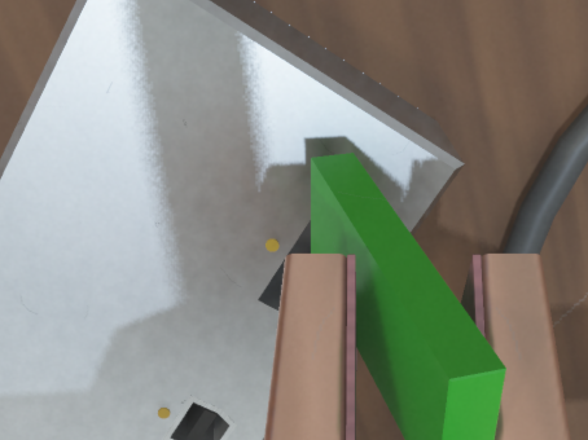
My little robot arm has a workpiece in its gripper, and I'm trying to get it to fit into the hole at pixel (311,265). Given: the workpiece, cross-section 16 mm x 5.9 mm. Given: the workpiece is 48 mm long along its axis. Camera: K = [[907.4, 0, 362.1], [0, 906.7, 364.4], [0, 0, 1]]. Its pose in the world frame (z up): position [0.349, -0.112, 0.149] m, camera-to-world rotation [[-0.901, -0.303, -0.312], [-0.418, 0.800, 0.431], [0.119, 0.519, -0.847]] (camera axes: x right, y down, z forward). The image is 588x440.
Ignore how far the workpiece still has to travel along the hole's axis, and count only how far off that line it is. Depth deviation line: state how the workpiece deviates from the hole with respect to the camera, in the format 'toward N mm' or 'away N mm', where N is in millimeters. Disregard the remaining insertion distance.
toward 11.8 mm
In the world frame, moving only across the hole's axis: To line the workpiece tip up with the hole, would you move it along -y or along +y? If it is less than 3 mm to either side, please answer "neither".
+y
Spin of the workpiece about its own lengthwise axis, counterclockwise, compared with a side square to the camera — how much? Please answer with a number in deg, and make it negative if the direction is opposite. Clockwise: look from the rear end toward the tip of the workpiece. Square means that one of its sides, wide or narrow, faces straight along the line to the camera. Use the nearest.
-28
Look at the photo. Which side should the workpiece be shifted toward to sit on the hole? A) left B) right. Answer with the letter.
A
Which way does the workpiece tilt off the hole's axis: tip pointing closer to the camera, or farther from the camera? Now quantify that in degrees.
9° closer
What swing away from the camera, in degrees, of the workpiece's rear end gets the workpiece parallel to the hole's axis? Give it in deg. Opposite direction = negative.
-9
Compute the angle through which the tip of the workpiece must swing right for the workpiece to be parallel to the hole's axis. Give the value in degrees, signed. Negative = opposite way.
10
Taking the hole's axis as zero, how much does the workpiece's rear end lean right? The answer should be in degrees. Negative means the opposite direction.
10
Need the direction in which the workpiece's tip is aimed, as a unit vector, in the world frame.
[0.24, -0.03, -0.97]
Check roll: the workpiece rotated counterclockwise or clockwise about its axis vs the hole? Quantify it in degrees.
33° counterclockwise
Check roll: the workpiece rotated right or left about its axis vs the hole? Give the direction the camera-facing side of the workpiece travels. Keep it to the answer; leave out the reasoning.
left
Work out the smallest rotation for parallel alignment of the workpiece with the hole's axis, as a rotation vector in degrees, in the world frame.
[2, 14, 0]
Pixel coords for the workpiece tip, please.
(331, 207)
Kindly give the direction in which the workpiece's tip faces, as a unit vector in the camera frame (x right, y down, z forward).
[-0.31, -0.60, 0.73]
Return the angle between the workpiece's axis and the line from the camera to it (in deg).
33
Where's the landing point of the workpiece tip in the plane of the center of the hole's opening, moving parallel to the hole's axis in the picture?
(326, 187)
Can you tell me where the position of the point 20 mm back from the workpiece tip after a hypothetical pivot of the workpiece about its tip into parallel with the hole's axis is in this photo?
(346, 270)
